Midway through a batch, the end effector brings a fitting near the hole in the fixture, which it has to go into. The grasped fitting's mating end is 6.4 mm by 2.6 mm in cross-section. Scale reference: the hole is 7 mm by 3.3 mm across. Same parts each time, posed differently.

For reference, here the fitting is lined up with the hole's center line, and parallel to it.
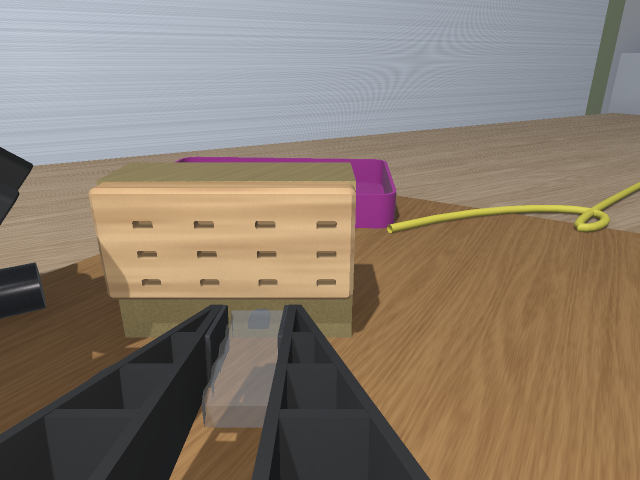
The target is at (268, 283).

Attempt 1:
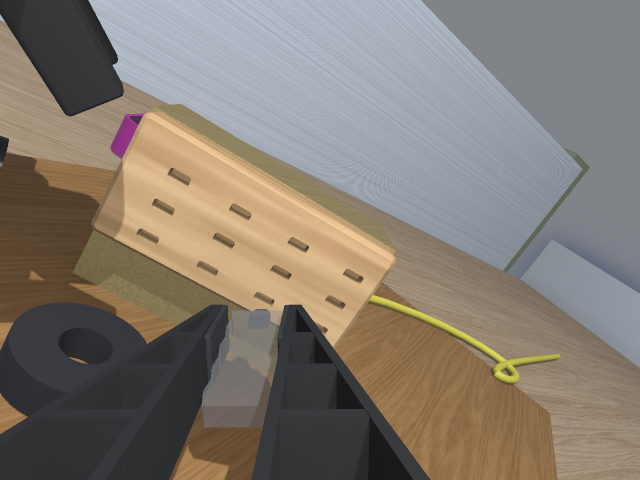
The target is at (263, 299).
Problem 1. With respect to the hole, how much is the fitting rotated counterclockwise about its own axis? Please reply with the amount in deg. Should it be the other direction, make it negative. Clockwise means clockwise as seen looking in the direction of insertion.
32

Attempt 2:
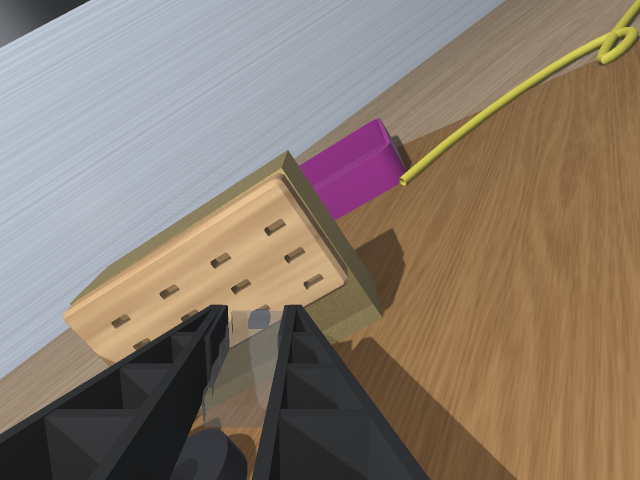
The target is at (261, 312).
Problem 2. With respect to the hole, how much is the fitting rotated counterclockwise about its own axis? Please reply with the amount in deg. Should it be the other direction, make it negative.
-33

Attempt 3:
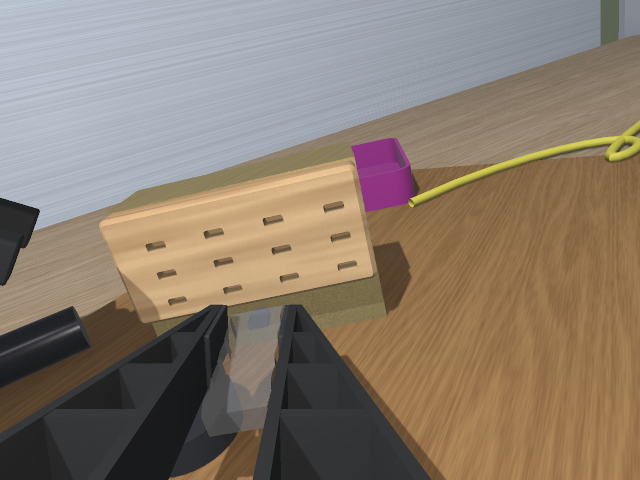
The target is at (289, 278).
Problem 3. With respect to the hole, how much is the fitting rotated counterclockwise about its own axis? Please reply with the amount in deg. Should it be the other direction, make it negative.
-1

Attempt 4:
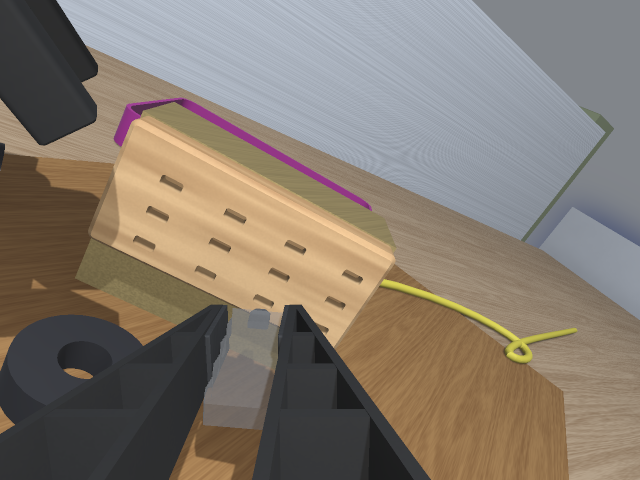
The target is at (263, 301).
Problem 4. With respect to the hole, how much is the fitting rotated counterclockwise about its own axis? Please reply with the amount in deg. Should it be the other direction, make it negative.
23

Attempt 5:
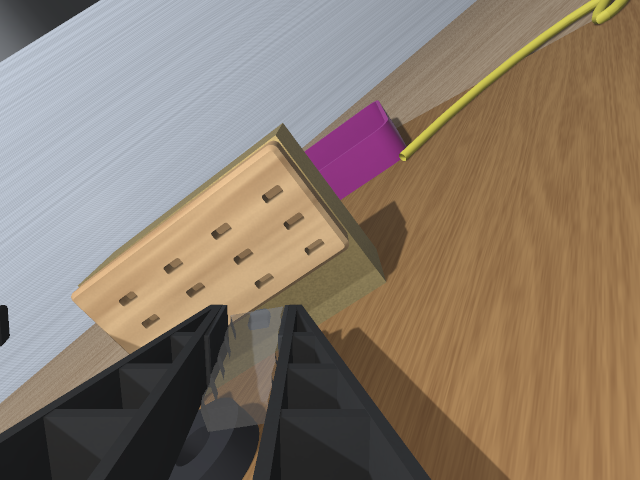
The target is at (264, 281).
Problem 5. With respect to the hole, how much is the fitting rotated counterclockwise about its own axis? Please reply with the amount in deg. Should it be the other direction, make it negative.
-25

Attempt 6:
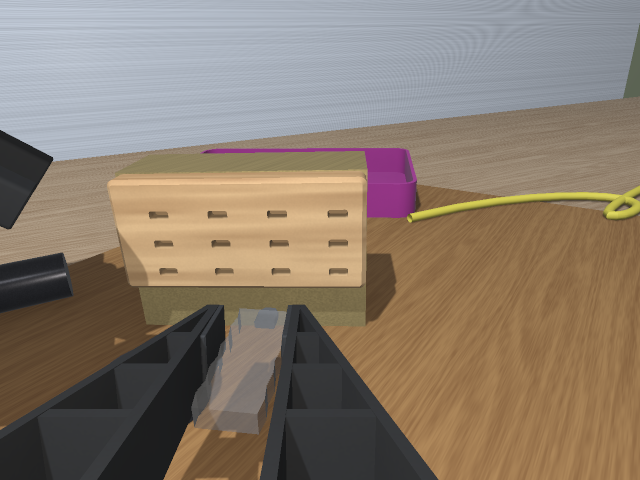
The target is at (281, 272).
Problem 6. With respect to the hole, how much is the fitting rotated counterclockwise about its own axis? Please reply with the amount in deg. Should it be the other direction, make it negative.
-2

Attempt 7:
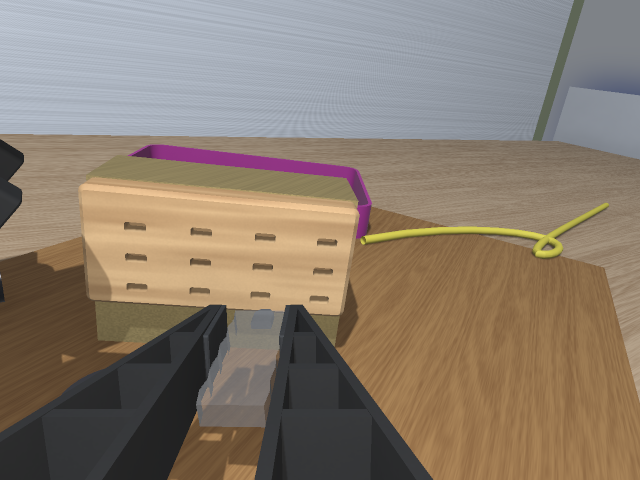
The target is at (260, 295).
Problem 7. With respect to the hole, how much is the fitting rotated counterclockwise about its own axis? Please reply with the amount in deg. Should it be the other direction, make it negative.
9
